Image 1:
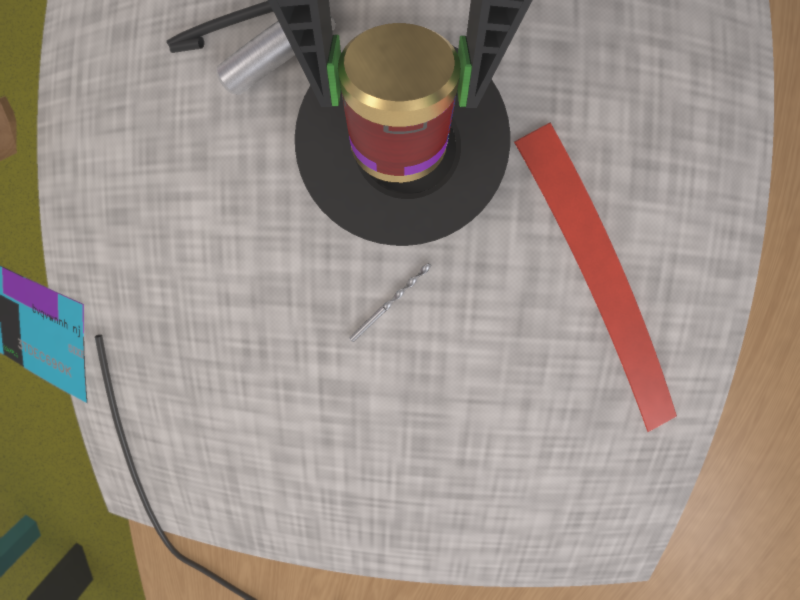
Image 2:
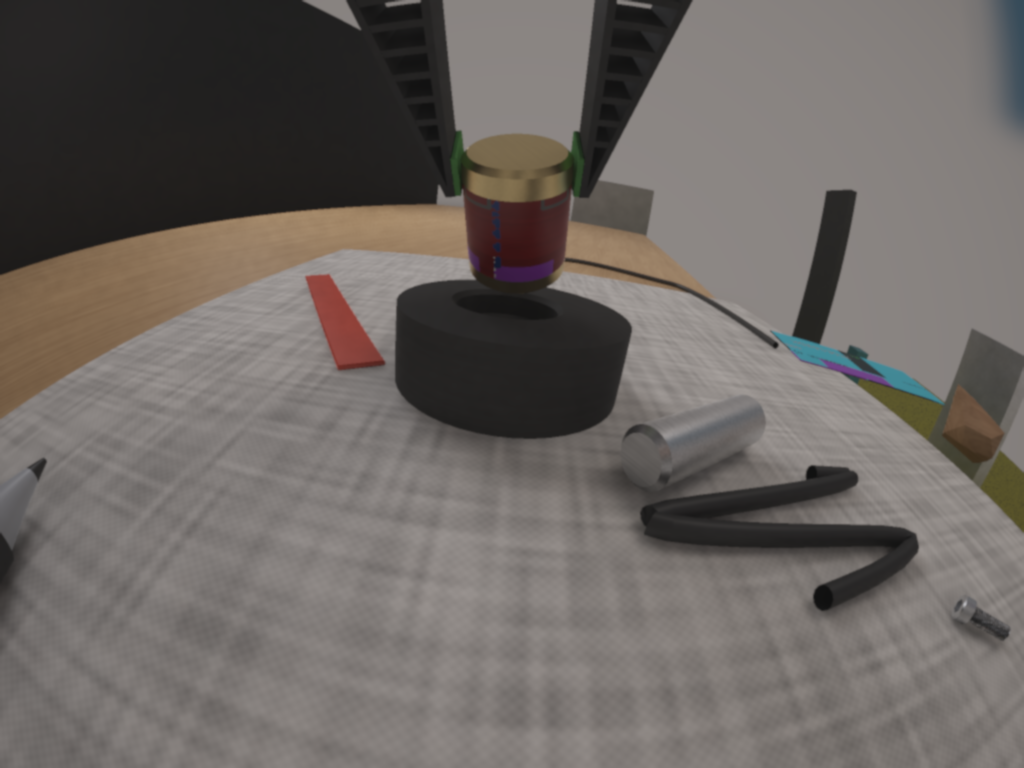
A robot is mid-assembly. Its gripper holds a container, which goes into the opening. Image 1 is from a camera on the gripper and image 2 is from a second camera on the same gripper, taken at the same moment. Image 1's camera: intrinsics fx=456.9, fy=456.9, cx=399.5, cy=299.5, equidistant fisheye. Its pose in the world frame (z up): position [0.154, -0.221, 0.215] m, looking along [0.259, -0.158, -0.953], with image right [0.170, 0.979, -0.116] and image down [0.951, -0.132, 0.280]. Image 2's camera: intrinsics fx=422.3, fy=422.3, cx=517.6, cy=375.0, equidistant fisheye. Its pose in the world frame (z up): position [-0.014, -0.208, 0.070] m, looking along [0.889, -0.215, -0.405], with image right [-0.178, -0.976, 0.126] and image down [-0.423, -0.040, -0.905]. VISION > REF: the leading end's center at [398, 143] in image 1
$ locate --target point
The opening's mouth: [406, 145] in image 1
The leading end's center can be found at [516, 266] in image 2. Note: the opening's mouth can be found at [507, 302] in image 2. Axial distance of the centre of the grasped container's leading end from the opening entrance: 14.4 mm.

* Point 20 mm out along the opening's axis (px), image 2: [514, 251]
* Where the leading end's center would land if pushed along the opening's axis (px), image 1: [403, 145]
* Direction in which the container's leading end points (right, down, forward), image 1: [-0.01, 0.21, 0.98]
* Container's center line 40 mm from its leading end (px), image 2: [517, 168]

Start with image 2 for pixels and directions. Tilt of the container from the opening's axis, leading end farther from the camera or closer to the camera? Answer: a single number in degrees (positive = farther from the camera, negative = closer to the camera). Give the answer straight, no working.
29
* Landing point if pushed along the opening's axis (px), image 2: [511, 303]
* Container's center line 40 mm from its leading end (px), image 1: [399, 73]

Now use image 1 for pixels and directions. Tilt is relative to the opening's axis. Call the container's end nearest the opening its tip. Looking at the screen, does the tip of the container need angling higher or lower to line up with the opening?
Higher
